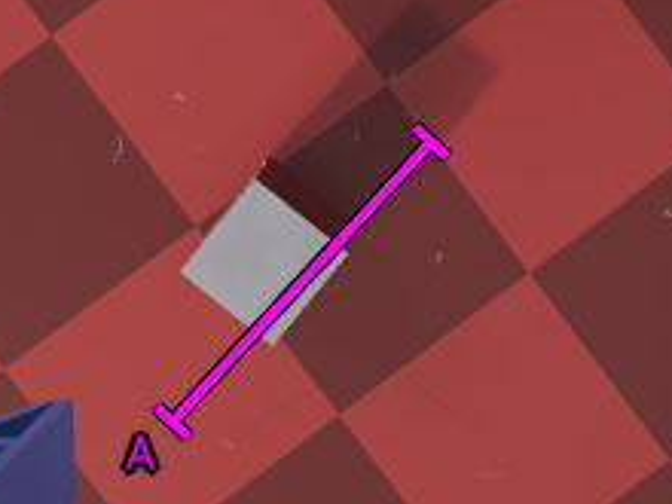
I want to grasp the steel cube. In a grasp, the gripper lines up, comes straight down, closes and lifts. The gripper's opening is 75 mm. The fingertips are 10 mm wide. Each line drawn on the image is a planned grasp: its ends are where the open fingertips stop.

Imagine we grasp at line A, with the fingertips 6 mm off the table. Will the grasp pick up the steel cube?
Yes.
